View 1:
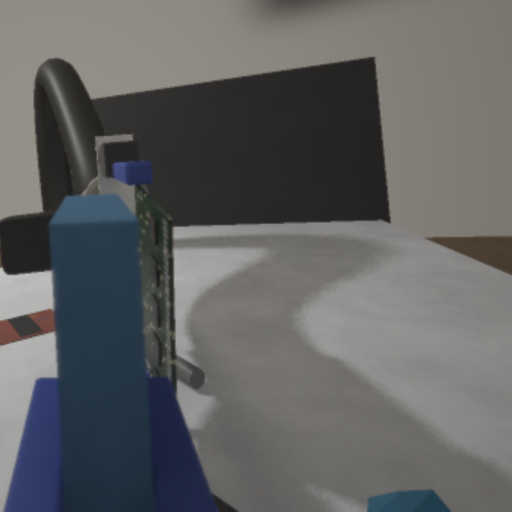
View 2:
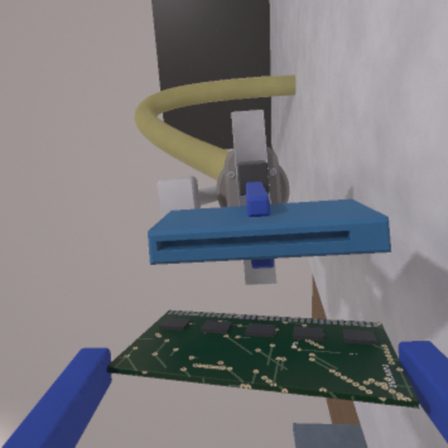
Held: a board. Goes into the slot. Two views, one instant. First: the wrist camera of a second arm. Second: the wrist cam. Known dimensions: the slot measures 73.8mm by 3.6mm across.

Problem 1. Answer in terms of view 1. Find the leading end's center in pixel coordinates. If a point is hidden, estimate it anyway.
(173, 334)
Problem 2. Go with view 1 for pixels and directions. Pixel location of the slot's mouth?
(96, 347)
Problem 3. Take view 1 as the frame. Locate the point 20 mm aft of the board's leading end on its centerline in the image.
(154, 299)
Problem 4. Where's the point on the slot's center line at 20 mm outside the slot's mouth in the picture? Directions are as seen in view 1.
(95, 317)
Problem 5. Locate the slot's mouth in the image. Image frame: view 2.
(251, 241)
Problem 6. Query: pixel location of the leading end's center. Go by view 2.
(267, 317)
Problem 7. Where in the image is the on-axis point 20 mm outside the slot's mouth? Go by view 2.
(252, 258)
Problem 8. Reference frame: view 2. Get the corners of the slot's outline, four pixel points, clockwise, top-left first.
(156, 241), (350, 230), (350, 240), (157, 251)
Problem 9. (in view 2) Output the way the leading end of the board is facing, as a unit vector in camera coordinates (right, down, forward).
[0.26, 0.09, 0.96]
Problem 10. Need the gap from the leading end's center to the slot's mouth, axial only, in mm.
14
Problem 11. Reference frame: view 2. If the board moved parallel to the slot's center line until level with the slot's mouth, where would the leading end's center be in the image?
(264, 299)
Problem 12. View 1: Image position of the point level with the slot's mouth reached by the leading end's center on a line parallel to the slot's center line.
(184, 358)
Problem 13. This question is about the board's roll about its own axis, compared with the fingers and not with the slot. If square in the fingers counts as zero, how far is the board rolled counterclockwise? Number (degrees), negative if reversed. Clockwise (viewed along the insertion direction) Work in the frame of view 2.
-1
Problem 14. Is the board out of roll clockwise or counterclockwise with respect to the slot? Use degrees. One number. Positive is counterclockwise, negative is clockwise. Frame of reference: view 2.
-1
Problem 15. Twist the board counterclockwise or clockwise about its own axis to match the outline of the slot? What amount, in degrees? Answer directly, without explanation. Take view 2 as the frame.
1 degree counterclockwise
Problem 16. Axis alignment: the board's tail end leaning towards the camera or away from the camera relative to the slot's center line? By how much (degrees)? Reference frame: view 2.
7 degrees towards
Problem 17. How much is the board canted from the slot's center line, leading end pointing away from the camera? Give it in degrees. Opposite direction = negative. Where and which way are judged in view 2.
7
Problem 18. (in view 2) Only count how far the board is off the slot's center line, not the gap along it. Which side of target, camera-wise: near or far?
Far.
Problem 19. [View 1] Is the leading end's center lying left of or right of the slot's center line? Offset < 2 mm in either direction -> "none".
right
